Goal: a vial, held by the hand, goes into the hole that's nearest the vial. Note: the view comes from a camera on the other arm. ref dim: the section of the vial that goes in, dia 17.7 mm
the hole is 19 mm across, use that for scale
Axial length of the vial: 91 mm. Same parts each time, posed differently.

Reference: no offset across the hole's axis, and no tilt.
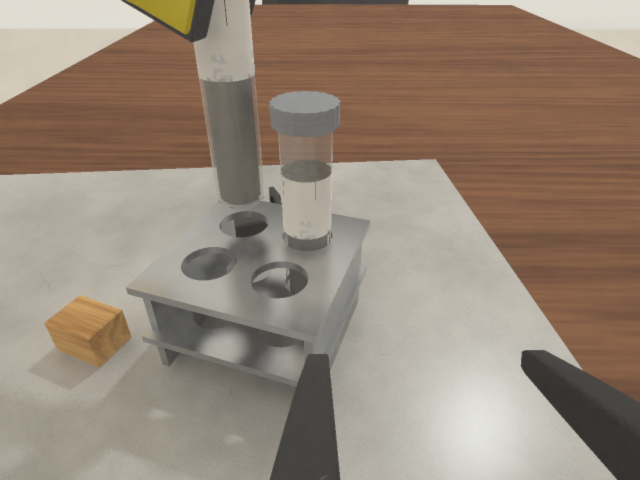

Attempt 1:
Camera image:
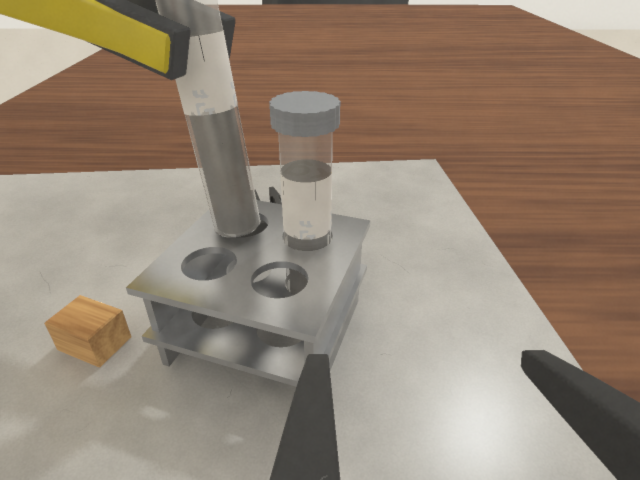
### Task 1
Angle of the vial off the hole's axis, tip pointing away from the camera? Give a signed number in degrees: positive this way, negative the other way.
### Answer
-6
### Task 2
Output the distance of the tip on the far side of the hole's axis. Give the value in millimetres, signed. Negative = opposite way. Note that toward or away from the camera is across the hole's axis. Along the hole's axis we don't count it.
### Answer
-4
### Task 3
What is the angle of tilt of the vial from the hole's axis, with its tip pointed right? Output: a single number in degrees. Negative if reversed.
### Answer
+5
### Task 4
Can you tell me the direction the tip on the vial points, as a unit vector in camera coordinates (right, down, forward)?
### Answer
[0.11, 0.86, 0.50]
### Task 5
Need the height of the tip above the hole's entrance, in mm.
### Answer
1

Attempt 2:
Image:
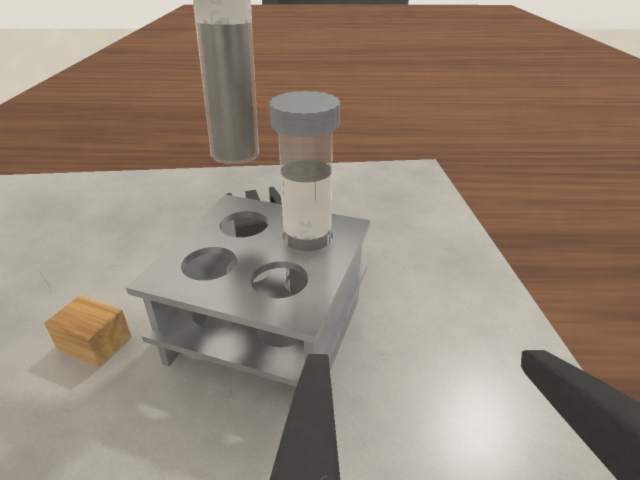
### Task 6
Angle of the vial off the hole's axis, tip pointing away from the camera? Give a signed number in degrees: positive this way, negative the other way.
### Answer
-3
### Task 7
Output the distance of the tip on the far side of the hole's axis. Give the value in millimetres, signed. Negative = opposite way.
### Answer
+7
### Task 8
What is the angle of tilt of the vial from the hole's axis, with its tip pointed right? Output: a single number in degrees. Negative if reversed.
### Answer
-2
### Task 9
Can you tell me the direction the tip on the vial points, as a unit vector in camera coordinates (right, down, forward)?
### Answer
[-0.02, 0.85, 0.53]
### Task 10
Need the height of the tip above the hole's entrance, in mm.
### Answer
26

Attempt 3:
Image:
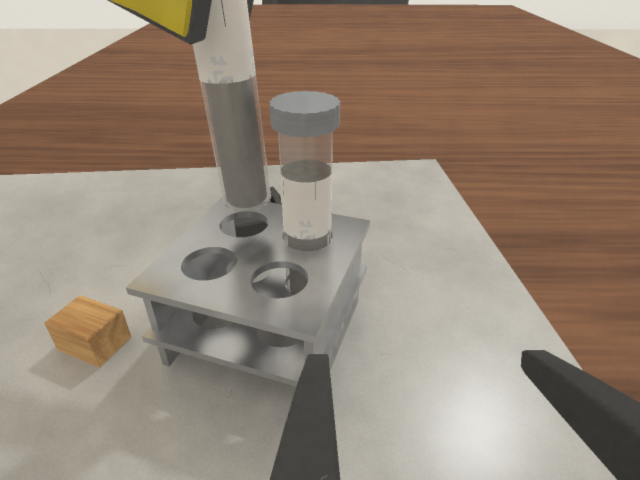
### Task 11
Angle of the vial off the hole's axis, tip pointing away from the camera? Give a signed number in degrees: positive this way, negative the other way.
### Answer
-1
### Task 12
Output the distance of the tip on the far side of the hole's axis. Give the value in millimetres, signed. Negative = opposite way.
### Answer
-2
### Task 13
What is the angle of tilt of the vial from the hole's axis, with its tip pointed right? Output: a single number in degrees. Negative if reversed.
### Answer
+3
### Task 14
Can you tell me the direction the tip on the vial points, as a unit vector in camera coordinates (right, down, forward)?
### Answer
[0.05, 0.83, 0.56]
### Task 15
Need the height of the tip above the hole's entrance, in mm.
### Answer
11

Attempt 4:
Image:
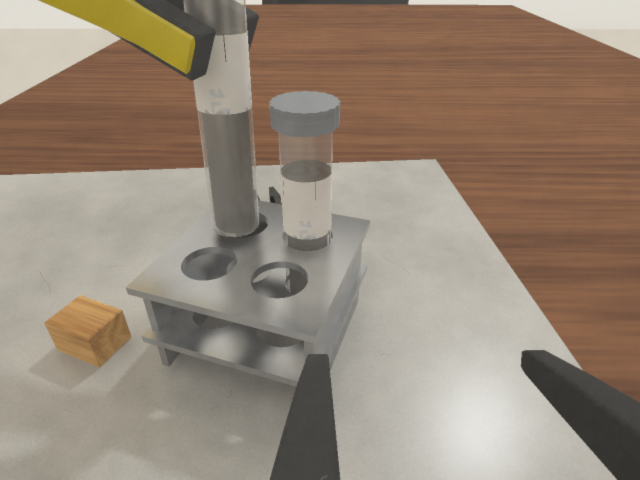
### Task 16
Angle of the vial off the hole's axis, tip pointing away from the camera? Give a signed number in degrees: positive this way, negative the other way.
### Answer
-2
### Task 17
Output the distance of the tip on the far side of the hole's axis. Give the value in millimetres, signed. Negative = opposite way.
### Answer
-4
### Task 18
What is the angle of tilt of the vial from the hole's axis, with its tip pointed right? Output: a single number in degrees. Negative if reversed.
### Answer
-2
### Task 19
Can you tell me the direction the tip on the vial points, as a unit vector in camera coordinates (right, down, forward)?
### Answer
[-0.02, 0.85, 0.53]
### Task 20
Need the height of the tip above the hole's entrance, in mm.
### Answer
2
